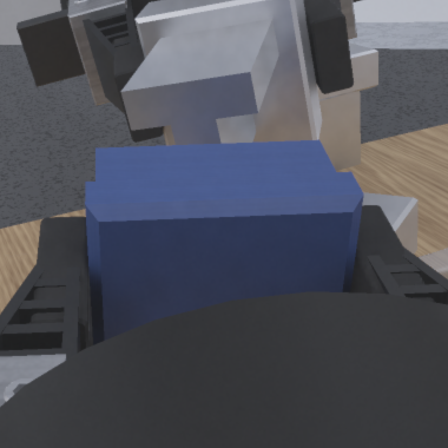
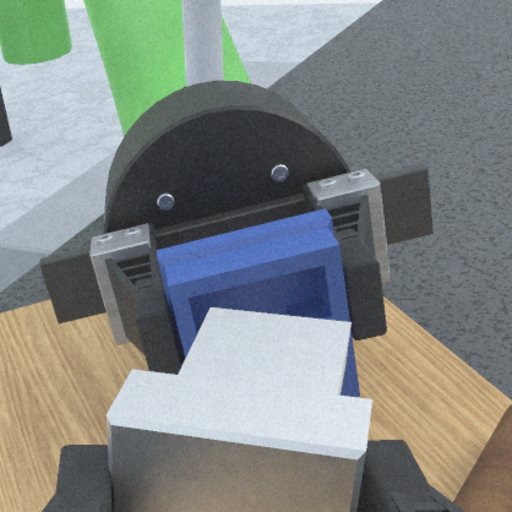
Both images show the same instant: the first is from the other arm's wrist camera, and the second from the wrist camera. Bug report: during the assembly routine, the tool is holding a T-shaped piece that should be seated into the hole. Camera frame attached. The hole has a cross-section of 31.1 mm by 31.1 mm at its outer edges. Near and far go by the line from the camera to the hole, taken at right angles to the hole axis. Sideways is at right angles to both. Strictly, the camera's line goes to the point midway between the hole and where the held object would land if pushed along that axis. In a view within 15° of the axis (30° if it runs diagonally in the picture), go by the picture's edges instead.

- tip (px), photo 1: (198, 143)
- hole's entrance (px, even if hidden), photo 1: (205, 239)
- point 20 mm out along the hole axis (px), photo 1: (194, 187)
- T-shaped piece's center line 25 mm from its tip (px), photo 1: (219, 98)
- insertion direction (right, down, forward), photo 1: [0.04, 0.53, -0.85]
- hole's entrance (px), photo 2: (267, 343)
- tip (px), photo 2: (274, 375)
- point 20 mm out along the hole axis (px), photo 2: (280, 381)
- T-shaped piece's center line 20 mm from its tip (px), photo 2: (258, 429)
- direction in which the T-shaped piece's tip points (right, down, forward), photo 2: [0.27, -0.55, 0.79]
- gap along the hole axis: 28.0 mm
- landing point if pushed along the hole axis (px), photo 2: (256, 321)
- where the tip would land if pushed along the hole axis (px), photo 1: (214, 211)
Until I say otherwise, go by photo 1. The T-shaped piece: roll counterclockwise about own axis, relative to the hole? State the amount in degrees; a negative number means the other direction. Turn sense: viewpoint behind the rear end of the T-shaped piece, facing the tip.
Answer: -13
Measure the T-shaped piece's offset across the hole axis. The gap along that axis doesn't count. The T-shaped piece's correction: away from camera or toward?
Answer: Away from the camera.
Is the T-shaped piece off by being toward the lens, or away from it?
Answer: Toward the lens, 5.5 mm.
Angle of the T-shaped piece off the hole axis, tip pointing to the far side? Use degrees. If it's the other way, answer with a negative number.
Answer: -4
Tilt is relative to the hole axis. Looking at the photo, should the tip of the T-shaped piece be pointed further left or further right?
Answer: It should be pointed further right.
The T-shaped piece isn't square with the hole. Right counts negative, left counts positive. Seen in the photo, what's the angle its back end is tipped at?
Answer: -17°
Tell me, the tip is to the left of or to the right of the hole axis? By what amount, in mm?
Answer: 2.7 mm right
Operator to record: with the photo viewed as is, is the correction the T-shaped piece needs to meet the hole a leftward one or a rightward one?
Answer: Leftward
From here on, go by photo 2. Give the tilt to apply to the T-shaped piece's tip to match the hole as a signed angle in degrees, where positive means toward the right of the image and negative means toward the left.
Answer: -17°
